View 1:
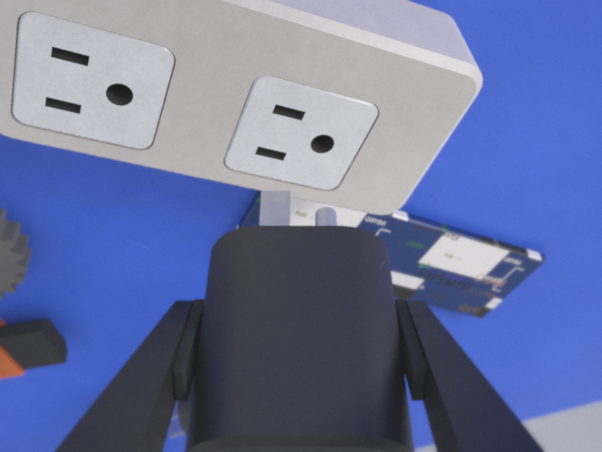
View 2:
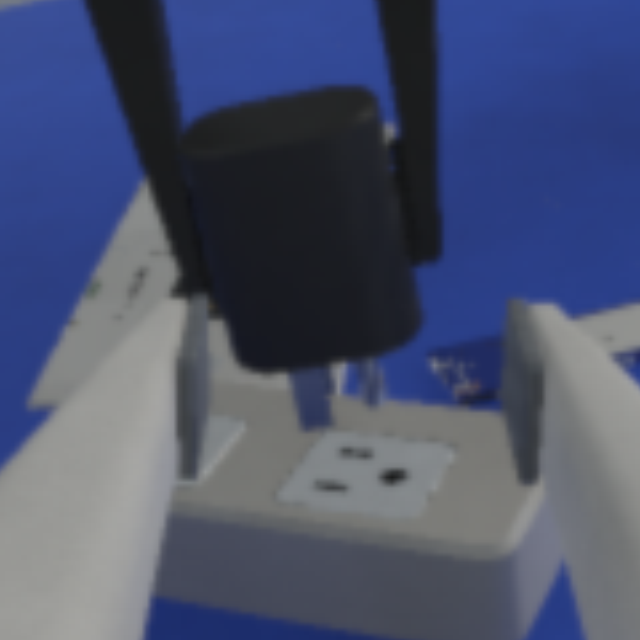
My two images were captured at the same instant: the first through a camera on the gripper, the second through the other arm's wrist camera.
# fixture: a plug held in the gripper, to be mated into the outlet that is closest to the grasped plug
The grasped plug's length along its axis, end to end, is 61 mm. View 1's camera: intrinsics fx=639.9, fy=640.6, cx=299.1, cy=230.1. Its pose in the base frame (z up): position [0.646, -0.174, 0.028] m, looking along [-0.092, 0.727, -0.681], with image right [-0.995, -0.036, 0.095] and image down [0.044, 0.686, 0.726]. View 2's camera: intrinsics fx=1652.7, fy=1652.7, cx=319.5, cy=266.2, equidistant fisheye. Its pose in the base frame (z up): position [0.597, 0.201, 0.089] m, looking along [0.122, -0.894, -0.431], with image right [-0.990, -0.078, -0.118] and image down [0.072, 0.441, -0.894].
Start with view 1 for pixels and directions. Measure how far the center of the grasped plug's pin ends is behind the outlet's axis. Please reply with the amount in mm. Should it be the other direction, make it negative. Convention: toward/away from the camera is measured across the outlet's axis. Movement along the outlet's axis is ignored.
+6
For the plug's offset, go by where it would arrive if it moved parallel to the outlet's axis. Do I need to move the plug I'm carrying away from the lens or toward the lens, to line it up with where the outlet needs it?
I need to move it toward the lens.
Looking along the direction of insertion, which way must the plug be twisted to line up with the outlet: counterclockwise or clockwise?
clockwise
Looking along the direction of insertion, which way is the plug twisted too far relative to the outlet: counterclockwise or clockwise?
counterclockwise
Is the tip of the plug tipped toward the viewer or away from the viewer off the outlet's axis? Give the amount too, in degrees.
away, 2°
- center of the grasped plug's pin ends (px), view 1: (299, 213)
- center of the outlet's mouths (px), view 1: (299, 138)
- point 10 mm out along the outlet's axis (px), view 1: (304, 166)
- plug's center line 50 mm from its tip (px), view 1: (299, 417)
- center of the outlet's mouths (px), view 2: (366, 472)
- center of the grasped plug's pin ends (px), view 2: (346, 407)
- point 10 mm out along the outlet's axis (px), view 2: (361, 430)
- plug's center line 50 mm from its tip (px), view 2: (289, 170)
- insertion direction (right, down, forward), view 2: [0.12, 0.89, 0.43]
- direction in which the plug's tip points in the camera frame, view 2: [0.21, 0.89, 0.40]
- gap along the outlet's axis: 19 mm
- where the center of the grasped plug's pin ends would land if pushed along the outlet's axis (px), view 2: (356, 489)
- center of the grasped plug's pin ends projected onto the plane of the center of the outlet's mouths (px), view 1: (292, 157)
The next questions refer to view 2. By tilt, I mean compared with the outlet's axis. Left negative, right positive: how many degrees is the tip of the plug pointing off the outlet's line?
5°
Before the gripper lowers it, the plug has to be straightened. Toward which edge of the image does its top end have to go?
Right
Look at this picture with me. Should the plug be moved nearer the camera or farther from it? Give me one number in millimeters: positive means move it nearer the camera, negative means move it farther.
-6 mm
